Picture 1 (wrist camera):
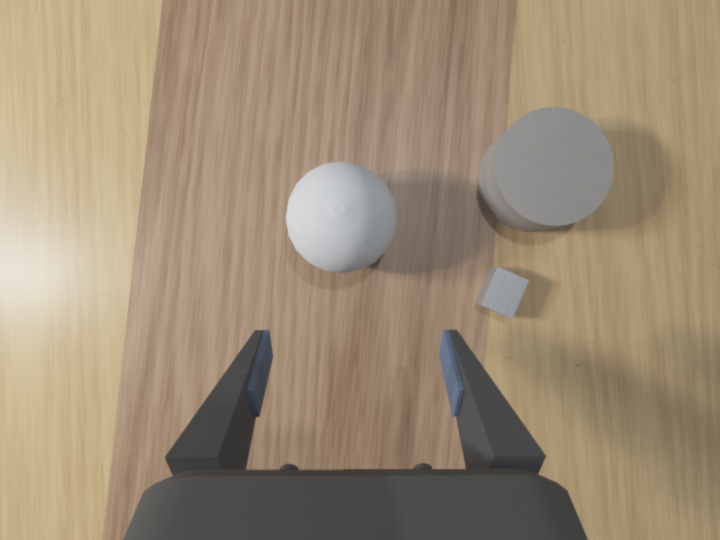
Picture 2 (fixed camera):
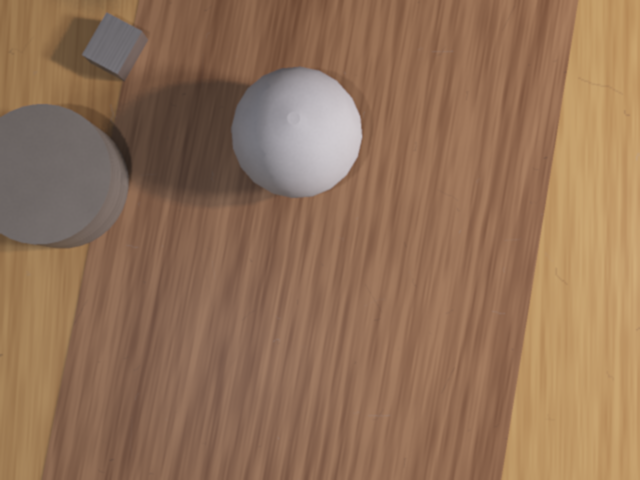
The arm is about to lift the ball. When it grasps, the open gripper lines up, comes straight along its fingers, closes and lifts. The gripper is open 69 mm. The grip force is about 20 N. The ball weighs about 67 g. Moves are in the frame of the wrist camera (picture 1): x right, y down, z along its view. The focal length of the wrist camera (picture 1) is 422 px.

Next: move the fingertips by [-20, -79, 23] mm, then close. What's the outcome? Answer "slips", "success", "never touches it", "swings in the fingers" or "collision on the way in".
never touches it
